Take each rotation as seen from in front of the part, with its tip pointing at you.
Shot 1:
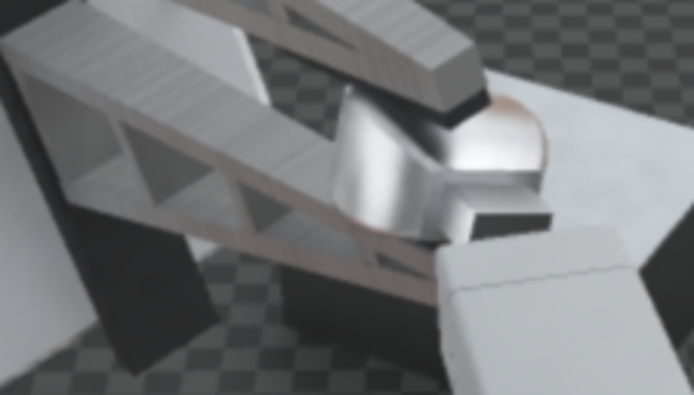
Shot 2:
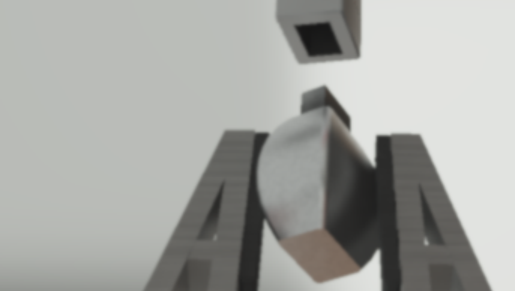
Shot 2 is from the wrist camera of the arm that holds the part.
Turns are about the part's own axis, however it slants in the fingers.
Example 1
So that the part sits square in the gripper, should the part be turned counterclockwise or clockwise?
Counterclockwise
